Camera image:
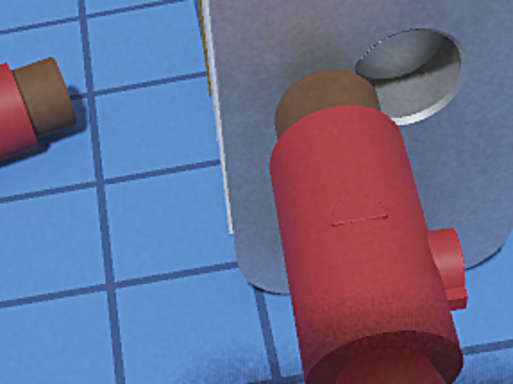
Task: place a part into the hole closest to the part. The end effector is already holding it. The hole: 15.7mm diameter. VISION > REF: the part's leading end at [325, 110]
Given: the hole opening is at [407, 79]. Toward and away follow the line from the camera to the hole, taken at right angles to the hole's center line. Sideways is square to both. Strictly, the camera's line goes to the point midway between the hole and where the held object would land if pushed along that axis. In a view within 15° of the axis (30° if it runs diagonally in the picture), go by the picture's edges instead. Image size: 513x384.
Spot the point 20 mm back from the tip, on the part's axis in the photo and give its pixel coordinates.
[347, 212]
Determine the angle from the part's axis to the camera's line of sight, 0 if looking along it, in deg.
43.1
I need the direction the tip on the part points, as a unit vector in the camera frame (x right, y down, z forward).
[-0.06, -0.85, 0.52]
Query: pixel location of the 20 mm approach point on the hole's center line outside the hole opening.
[436, 179]
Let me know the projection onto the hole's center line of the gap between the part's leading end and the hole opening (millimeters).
2.8
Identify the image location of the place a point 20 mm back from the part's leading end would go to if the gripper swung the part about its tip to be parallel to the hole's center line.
[347, 212]
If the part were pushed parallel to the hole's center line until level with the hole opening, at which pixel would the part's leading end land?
[322, 96]
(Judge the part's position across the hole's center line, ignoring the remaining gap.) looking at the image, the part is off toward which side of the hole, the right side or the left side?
the left side
